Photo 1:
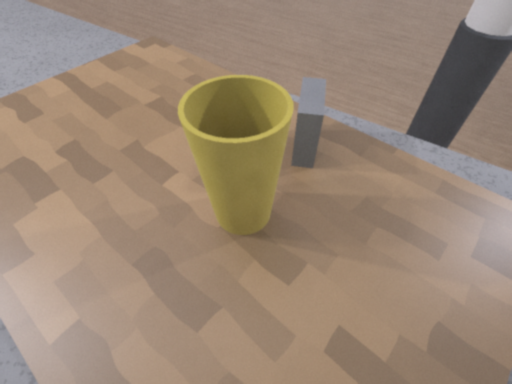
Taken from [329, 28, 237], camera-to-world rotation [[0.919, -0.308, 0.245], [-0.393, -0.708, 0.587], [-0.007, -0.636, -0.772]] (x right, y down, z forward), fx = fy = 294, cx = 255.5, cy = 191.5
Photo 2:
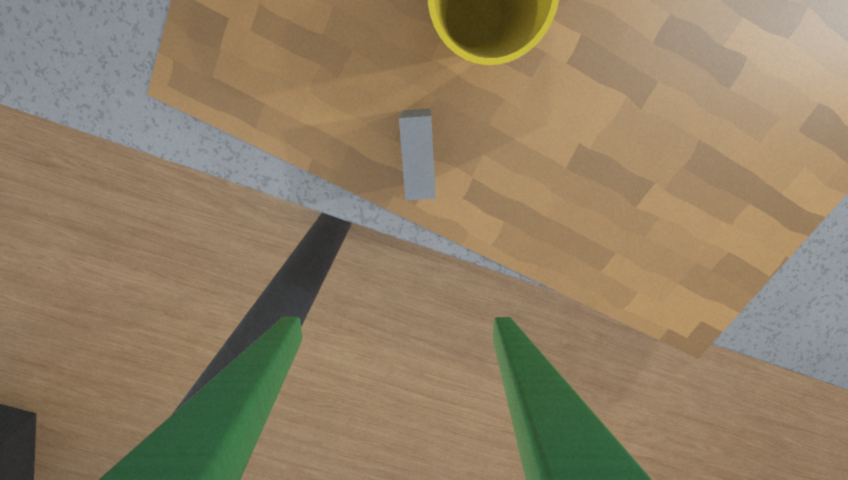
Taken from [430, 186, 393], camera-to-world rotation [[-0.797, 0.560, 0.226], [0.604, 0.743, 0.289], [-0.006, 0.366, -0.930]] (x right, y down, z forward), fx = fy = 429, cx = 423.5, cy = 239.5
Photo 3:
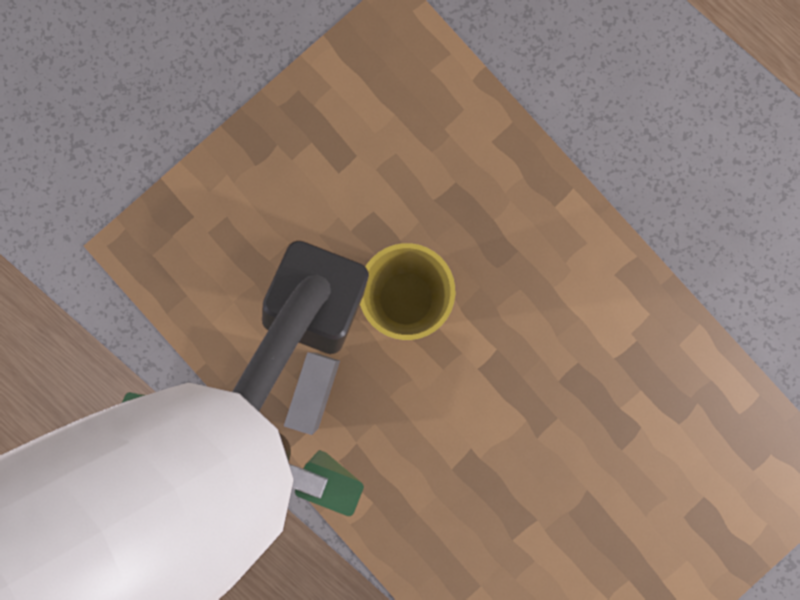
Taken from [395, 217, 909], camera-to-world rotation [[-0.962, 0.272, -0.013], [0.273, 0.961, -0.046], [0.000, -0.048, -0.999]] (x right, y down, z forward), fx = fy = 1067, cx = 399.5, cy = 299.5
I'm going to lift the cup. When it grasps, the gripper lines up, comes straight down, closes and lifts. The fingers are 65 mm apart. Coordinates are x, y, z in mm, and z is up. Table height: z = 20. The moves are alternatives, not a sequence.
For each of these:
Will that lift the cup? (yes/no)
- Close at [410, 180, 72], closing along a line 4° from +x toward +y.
yes
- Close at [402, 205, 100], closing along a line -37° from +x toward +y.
no
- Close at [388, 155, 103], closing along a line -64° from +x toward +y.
yes
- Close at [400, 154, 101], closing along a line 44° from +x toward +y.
no
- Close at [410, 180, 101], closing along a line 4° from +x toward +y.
yes
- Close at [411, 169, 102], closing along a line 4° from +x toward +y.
yes
